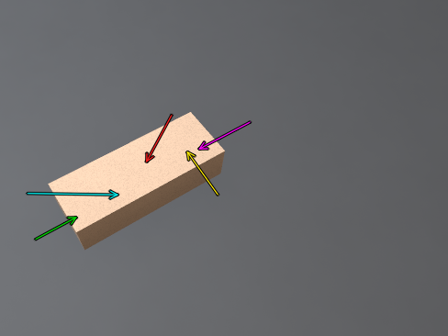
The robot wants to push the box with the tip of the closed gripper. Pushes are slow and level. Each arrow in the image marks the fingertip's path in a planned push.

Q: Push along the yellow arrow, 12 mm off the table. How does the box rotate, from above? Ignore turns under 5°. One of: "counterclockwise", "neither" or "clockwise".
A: counterclockwise
